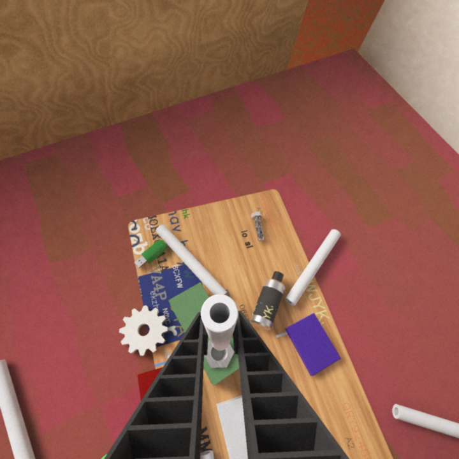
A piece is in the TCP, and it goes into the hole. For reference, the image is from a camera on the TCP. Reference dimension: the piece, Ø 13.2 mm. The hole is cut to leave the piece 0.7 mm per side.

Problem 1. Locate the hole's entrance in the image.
[218, 352]
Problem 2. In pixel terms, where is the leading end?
[220, 340]
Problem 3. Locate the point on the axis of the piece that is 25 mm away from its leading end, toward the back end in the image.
[220, 336]
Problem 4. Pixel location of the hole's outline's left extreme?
[210, 352]
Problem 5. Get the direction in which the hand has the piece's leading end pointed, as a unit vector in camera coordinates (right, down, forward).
[-0.01, 0.43, 0.90]
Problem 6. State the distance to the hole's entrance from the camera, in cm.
30.4 cm
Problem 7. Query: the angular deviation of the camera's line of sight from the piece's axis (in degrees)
5°
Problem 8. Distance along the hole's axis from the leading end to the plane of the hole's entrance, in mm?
Hard to tell when looking along the axis: about 68 to 100 mm. A side view would help.
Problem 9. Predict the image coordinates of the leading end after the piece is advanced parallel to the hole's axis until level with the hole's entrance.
[213, 346]
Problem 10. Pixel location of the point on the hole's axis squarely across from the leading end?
[227, 348]
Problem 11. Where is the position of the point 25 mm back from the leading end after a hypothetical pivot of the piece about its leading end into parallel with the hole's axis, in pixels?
[223, 337]
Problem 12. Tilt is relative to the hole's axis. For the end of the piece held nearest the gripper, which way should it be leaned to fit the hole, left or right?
right
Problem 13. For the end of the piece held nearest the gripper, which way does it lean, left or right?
left
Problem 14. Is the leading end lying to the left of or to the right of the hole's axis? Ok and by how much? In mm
Left, 4.6 mm
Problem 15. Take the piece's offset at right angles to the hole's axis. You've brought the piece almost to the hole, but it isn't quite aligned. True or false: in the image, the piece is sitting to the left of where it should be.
True
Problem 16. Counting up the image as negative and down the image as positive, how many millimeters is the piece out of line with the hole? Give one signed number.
-5.6 mm
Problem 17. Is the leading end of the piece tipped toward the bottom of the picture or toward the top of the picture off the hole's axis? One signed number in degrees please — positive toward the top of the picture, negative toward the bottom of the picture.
-1
